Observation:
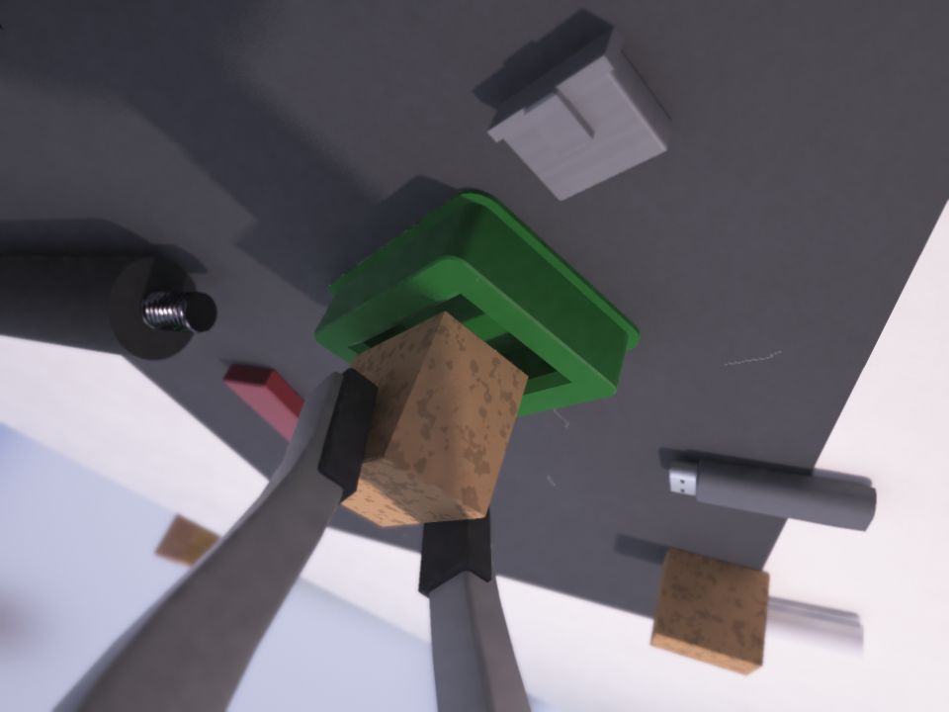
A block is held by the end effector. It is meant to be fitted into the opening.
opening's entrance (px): (451, 363)
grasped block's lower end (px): (437, 364)
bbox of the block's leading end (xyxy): [355, 309, 528, 406]
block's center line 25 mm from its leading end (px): (391, 476)
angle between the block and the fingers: 28 degrees
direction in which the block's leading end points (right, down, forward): [0.30, -0.80, 0.52]
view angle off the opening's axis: 62 degrees
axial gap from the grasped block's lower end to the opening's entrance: 2 mm
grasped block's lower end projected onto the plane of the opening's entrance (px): (439, 358)
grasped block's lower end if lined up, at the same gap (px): (449, 369)

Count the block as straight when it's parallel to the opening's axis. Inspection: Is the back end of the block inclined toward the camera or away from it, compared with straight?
The back end is inclined 2° toward the camera.

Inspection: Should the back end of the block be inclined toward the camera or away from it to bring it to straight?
The back end should be inclined 2° away from the camera.

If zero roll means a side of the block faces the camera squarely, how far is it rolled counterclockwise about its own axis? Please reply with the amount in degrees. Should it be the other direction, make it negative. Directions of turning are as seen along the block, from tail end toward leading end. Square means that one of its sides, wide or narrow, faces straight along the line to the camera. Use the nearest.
-27
